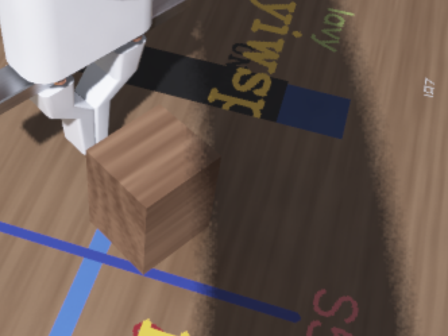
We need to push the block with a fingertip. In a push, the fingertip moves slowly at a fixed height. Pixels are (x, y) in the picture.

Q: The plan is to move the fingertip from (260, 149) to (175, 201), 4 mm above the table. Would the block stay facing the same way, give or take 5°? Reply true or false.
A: true
